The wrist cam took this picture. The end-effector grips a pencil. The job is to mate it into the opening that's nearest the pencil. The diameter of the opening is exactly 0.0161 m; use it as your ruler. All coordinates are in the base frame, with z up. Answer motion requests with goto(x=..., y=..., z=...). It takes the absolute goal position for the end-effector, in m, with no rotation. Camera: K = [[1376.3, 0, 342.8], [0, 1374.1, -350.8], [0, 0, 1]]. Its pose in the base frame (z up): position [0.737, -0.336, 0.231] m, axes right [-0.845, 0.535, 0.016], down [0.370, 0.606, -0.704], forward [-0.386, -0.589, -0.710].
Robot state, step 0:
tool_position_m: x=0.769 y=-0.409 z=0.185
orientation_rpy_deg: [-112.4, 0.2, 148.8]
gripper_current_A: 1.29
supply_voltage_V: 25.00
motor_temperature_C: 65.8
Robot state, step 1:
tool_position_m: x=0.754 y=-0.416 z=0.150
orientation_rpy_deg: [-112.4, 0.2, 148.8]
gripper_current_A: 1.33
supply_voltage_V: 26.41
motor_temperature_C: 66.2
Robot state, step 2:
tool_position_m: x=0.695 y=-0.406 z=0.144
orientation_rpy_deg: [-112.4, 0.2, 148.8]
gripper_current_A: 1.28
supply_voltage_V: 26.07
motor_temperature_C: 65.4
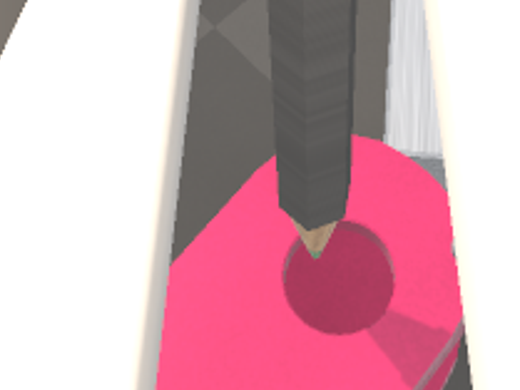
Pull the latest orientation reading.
[-112.4, 0.2, 148.8]

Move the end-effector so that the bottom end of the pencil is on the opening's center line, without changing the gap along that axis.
goto(x=0.692, y=-0.404, z=0.144)

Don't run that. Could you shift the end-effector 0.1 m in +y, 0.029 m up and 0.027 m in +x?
goto(x=0.722, y=-0.306, z=0.173)
